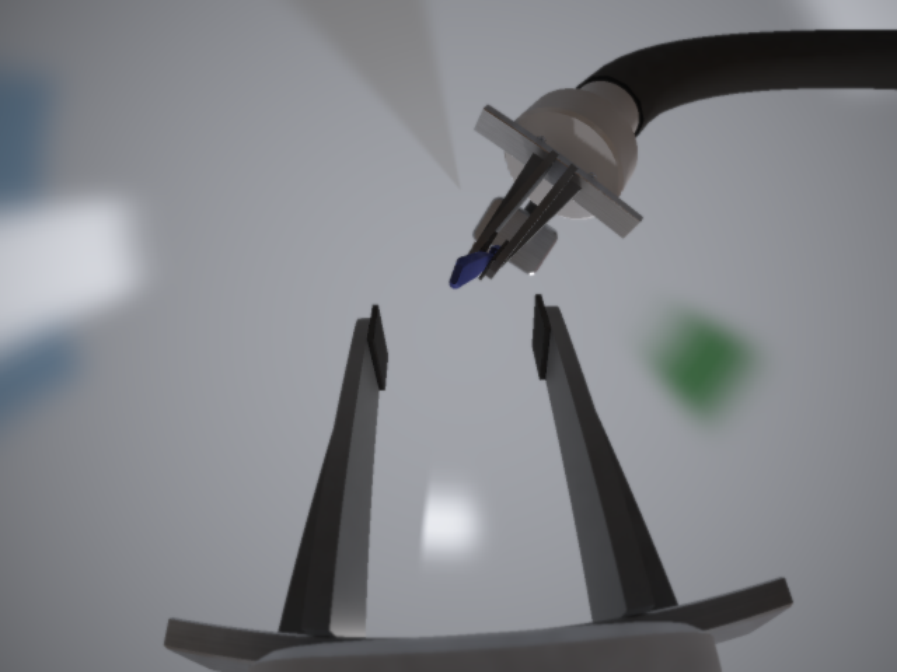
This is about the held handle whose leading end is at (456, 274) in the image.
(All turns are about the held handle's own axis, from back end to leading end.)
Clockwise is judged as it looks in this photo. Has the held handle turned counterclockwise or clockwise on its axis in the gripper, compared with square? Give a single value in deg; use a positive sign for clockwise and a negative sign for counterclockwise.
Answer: -15

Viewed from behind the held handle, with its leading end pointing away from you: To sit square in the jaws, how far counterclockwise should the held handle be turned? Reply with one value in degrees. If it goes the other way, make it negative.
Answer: 15

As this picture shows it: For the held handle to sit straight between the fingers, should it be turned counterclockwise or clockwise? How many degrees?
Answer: 15° clockwise

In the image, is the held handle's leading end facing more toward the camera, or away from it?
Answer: Toward

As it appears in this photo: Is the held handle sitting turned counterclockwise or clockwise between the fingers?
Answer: Counterclockwise
